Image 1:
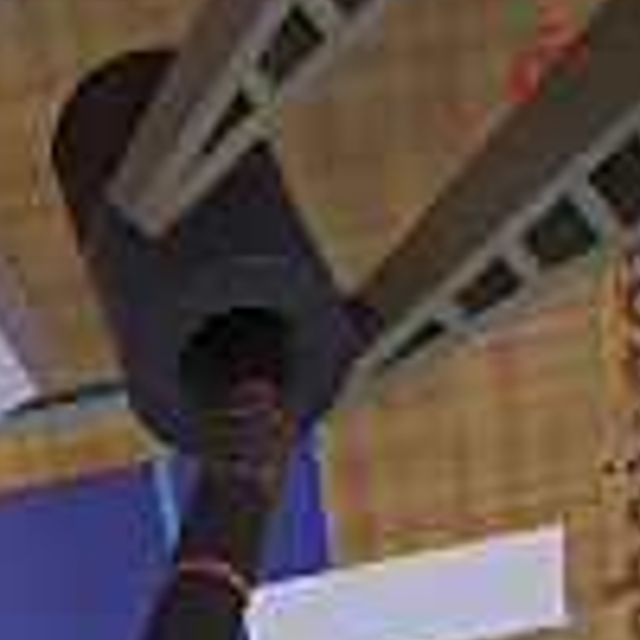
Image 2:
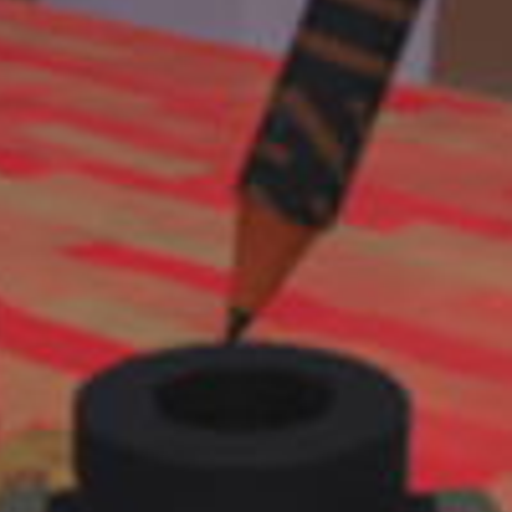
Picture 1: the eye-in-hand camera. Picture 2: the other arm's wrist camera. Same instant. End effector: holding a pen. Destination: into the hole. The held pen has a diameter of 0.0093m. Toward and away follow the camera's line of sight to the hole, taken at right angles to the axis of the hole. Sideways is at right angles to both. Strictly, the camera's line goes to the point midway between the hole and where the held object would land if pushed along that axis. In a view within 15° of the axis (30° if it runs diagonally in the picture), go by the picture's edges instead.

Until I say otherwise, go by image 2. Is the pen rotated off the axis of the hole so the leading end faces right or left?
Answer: left
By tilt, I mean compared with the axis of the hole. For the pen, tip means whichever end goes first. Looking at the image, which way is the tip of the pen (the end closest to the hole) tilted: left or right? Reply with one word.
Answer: left
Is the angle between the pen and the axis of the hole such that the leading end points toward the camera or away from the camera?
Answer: toward
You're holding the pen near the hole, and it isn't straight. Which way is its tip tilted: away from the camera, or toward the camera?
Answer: toward
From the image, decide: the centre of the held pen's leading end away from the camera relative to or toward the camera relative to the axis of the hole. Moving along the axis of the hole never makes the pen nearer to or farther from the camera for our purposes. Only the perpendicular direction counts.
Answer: toward
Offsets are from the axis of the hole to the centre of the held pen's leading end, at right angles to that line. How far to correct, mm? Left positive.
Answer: -0.9 mm
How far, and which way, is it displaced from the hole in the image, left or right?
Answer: 0.9 mm left
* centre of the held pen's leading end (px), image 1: [266, 384]
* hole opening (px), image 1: [241, 363]
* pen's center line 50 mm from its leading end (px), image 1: [217, 551]
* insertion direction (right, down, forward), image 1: [-0.18, -0.67, 0.72]
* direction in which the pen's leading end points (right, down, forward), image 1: [0.16, -0.51, 0.85]
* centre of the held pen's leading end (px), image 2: [230, 340]
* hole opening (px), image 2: [241, 395]
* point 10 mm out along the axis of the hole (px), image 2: [241, 288]
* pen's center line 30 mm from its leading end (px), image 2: [358, 17]
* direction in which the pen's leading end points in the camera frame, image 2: [-0.36, 0.92, 0.16]
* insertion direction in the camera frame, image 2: [0.00, 0.95, 0.31]
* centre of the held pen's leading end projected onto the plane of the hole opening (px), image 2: [230, 402]
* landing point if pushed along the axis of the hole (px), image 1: [256, 360]
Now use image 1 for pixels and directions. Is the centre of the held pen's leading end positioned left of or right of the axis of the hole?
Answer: right
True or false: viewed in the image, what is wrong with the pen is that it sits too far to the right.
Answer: True
